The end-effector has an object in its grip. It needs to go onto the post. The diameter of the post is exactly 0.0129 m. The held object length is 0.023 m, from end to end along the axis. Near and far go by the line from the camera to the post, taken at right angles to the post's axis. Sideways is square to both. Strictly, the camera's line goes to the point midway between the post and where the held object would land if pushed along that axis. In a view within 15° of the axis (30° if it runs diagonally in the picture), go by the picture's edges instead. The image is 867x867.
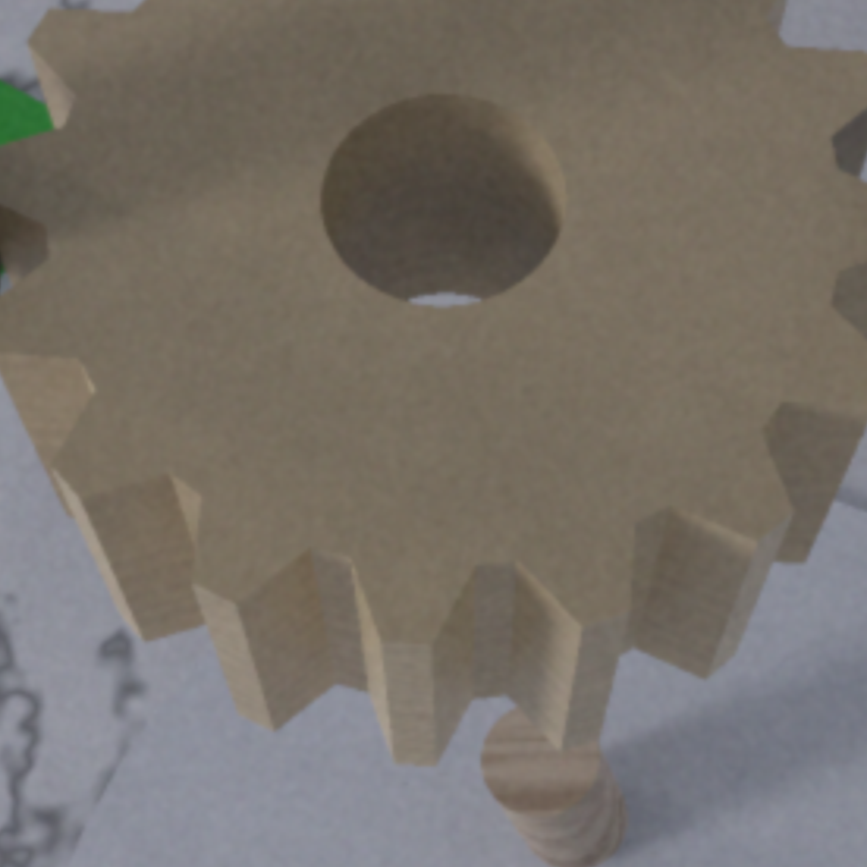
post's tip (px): (539, 758)
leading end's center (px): (445, 384)
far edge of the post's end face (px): (514, 707)
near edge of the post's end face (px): (565, 810)
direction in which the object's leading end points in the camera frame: [0.02, 0.36, 0.93]
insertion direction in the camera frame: [0.21, 0.35, 0.91]
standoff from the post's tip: 84 mm
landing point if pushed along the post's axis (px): (599, 728)

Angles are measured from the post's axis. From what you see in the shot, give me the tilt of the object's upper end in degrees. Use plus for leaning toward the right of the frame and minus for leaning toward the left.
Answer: 10°

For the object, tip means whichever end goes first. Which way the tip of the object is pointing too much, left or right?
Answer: It points too much to the left.
